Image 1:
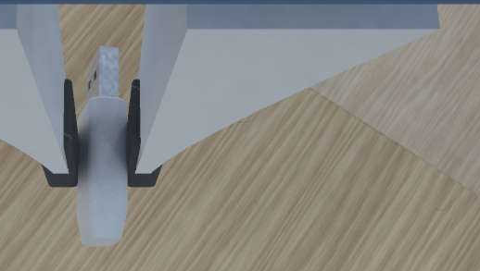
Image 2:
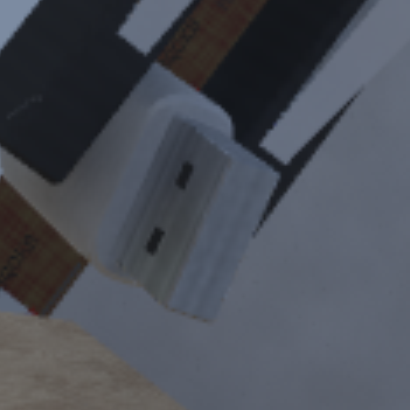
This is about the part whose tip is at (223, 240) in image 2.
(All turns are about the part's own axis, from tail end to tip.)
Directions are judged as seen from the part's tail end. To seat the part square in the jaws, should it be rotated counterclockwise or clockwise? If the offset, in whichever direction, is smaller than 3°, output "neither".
Counterclockwise
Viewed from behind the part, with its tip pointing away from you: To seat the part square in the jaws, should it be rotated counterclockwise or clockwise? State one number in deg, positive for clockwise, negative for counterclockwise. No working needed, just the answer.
-14
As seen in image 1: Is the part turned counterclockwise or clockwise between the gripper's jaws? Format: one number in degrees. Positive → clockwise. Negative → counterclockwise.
14
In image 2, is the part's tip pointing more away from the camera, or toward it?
Toward
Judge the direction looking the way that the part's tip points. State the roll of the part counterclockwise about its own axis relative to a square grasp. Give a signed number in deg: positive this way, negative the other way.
-14
